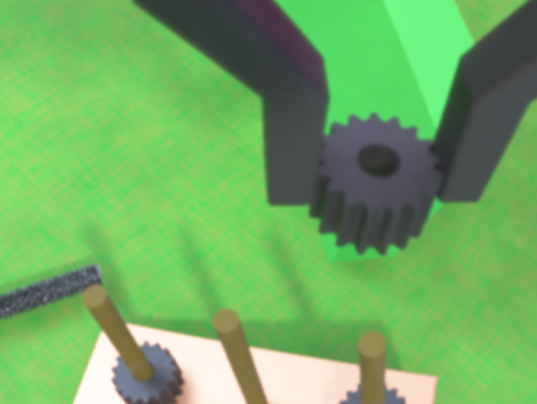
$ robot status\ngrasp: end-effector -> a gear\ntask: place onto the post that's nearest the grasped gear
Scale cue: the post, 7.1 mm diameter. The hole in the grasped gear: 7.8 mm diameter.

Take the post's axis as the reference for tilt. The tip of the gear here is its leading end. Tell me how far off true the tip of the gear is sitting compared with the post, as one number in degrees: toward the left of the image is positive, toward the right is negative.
10°
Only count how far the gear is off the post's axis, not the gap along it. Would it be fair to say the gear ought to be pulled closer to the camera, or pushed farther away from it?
pulled
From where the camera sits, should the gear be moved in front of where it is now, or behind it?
in front
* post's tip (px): (372, 344)
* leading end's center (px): (367, 204)
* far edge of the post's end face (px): (371, 331)
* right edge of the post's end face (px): (386, 343)
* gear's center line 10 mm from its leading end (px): (376, 170)
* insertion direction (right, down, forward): [0.17, 0.61, 0.77]
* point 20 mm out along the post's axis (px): (371, 306)
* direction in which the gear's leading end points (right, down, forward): [-0.02, 0.63, 0.77]
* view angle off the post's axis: 25°
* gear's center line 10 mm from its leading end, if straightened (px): (366, 171)
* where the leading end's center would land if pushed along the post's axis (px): (371, 340)
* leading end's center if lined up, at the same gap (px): (368, 208)
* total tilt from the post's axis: 11°
